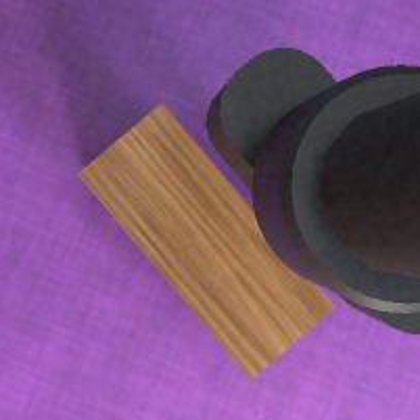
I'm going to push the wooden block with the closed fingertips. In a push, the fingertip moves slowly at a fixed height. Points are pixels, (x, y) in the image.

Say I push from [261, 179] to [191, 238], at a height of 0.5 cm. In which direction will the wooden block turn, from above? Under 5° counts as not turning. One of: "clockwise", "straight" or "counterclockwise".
straight
